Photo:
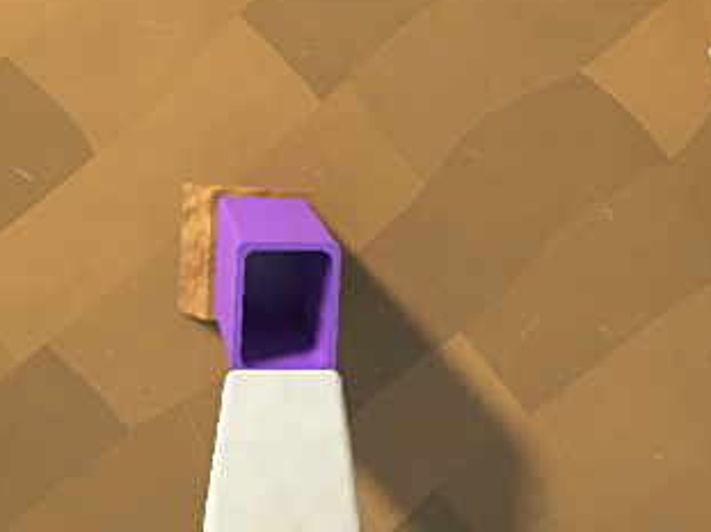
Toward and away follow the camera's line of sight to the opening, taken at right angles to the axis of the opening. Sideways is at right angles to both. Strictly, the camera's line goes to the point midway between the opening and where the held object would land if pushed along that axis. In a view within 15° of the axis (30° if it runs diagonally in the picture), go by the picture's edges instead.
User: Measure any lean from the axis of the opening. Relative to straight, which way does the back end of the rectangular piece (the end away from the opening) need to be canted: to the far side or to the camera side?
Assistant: Far side
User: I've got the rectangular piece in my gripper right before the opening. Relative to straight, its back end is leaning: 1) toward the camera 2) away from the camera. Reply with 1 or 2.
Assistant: 1
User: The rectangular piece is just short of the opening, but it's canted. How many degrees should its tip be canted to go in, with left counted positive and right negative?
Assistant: +6°
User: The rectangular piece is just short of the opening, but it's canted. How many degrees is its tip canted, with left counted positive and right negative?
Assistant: -6°
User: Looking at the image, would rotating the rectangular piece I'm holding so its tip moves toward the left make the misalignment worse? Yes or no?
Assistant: No
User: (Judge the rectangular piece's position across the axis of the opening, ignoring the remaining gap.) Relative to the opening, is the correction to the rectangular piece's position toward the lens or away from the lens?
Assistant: Away from the lens
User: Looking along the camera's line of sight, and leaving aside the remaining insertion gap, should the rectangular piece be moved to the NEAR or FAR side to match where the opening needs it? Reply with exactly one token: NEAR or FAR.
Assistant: FAR
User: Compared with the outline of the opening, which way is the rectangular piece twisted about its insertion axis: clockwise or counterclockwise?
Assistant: It's twisted counterclockwise.
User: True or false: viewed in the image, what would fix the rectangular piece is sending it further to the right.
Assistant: True
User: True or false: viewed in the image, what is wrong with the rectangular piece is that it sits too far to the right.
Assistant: False
